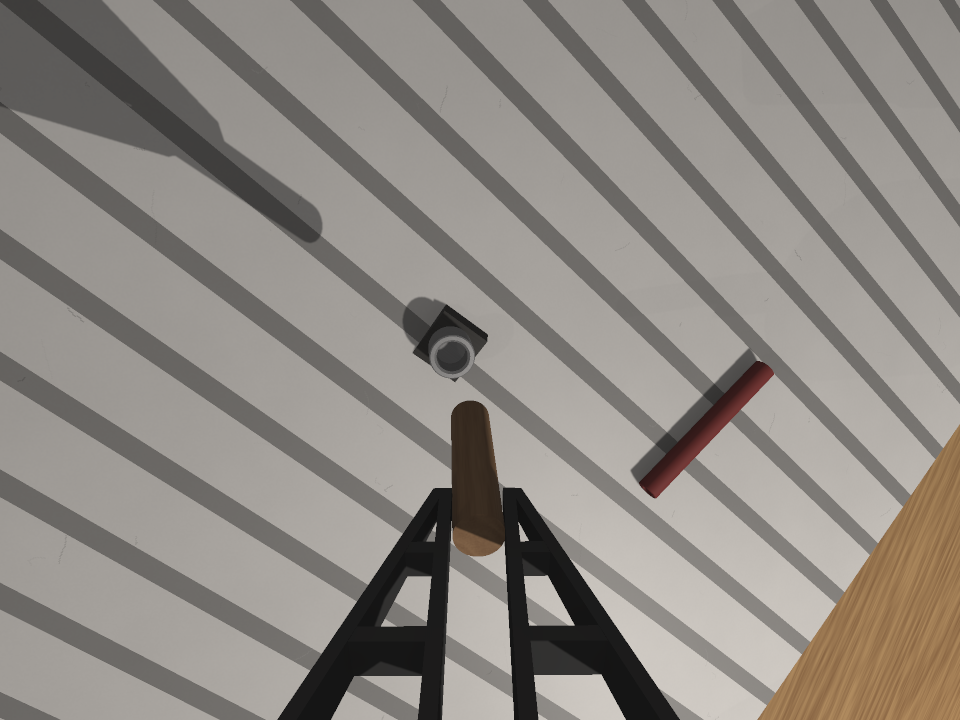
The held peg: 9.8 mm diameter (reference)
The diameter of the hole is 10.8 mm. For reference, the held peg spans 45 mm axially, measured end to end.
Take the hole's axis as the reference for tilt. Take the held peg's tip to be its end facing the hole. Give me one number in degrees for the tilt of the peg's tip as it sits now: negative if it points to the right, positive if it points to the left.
-4.6°

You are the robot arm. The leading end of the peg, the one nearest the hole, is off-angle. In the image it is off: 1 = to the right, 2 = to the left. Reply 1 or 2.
1

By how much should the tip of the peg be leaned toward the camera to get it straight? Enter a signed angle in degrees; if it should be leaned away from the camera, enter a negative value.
-3.6°

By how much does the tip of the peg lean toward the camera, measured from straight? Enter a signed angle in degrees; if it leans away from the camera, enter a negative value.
3.6°

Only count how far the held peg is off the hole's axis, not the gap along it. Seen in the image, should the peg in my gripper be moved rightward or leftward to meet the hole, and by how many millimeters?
Leftward, 0.9 mm

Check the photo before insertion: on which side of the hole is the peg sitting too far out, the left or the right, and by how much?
The right, 0.9 mm
